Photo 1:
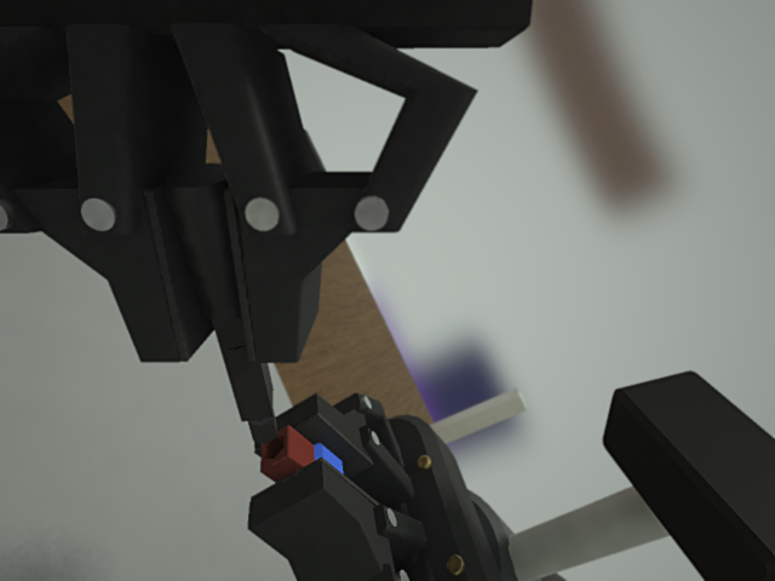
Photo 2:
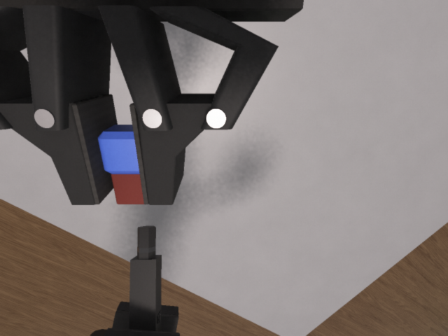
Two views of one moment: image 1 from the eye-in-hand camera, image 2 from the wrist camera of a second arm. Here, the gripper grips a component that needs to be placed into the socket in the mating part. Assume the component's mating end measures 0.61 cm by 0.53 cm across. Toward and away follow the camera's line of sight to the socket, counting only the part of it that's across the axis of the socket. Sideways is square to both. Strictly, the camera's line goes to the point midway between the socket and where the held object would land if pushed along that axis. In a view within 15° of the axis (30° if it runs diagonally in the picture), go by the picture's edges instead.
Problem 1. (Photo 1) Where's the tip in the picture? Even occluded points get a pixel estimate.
(265, 434)
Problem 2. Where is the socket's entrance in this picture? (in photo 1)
(274, 447)
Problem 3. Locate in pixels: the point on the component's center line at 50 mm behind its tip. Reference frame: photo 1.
(215, 236)
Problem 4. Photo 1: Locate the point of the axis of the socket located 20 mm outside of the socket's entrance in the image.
(217, 403)
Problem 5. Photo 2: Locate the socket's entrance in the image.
(136, 198)
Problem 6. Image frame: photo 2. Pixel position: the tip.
(146, 226)
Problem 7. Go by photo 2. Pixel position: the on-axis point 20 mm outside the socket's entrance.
(143, 245)
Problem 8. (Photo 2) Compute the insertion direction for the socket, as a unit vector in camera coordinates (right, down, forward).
[0.00, -0.92, -0.39]
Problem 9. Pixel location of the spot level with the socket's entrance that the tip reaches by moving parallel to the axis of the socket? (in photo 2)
(143, 204)
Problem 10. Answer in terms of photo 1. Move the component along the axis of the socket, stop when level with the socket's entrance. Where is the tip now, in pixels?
(288, 451)
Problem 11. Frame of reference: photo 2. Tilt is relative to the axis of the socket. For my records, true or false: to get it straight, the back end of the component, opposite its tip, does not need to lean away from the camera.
False
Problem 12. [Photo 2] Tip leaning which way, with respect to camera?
Away from the camera.
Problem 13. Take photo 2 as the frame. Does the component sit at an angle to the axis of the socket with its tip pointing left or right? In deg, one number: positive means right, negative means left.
9
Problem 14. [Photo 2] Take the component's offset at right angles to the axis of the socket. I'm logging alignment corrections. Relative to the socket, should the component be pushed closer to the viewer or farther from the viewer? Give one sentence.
It should be pushed farther from the viewer.
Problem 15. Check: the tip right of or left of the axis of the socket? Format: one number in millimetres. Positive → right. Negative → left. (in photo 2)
1.9
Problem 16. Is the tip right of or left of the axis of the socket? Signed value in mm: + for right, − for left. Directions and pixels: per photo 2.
1.9
